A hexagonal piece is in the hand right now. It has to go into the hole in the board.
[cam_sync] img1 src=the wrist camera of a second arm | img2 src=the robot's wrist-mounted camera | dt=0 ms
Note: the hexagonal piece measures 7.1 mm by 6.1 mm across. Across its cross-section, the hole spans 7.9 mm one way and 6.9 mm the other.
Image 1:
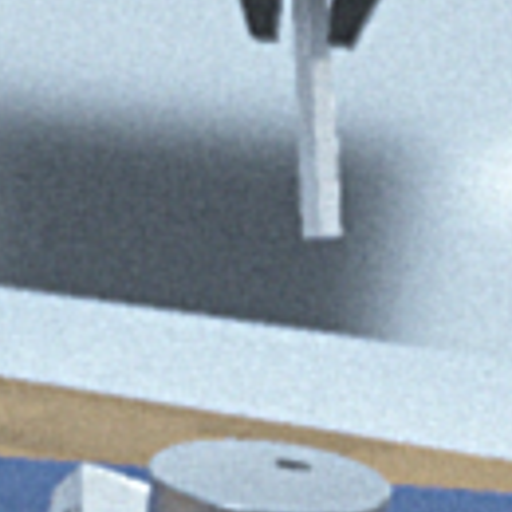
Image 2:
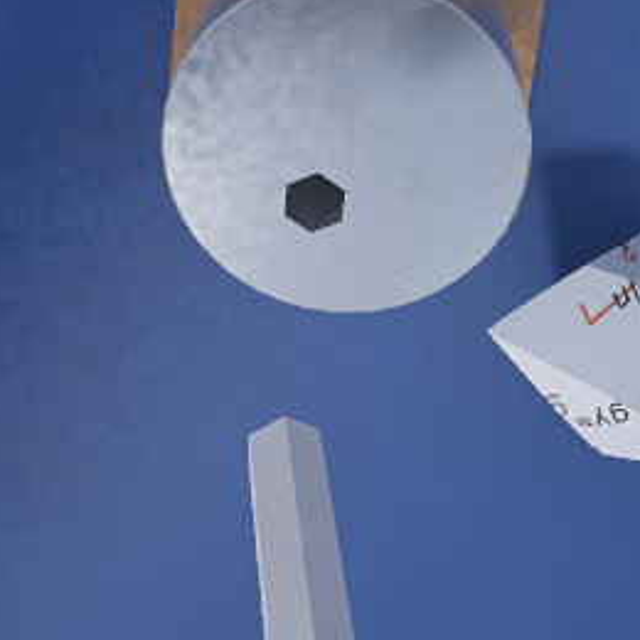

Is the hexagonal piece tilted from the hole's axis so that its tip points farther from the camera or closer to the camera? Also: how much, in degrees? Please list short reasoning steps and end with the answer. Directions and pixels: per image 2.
Tip at x=284, y=446
10 mm back along its center line: x=295, y=538
If it were straight, that would be at x=273, y=527
The difference has a component of 10.2 px farther from the camera
At about 10.44 px/mm, that's 10.2 / 10.44 = 1.0 mm
Its rear end leans asin(1.0 / 10) = 6° that way, so its tip points closer to the camera
Answer: Closer, 6 degrees

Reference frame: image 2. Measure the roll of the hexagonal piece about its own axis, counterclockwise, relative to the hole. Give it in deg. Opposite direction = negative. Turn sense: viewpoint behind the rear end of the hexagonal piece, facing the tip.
5

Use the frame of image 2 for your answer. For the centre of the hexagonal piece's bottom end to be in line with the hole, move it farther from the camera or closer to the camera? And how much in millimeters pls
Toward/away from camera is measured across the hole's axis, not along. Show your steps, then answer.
Image 2: tip at x=284, y=446, hole at x=314, y=203
Image 1: tip at x=321, y=237, hole at x=292, y=465
Let g be the gap along the axis, d the offset away from image 2's camera, and s the offset to the right in image 2
s ≈ 0.2 mm
In image 2 it looks 21.0 mm out along the axis: 0.46 g + 0.89 d = 21.0
In image 1 it looks 39.7 mm out along the axis: 0.96 g + 0.27 d + 0.04 s = 39.7
Solving: g = 40.6 mm, d = 2.6 mm
Answer: Closer, 2.6 mm
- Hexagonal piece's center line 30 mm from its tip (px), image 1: x=313, y=52
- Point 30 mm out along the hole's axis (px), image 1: x=313, y=300
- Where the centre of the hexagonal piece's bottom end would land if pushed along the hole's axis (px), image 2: x=313, y=222
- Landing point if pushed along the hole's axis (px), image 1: x=294, y=461
